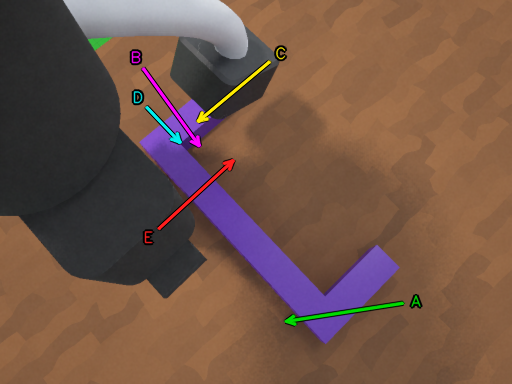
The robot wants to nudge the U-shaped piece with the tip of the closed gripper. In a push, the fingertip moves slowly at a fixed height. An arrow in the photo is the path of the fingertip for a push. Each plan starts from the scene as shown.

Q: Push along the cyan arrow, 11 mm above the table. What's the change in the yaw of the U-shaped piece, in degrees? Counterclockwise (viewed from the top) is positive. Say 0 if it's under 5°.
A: 0

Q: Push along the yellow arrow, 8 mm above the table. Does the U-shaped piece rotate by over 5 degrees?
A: Yes.
